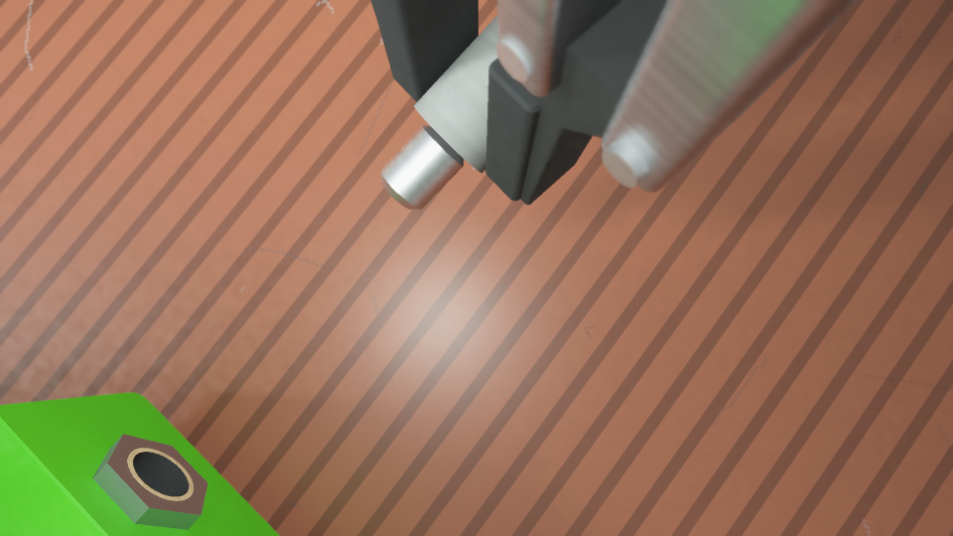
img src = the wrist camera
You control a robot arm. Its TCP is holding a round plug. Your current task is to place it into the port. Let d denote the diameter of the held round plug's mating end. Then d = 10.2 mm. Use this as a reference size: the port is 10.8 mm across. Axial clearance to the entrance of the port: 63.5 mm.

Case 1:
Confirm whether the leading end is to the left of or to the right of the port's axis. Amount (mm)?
2.5 mm left
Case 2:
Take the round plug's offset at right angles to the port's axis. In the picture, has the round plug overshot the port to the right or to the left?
It has overshot to the left.
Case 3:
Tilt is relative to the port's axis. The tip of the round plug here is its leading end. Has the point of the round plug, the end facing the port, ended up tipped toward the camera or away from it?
Away from it
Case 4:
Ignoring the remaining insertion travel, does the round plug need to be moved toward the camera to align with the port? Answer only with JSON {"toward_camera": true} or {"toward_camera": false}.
{"toward_camera": true}
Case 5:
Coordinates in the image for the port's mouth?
(161, 473)
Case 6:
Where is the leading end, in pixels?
(396, 195)
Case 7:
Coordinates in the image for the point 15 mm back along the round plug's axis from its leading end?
(452, 135)
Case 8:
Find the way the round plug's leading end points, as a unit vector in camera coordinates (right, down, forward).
[-0.70, 0.69, 0.18]
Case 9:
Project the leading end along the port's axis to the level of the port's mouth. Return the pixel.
(153, 461)
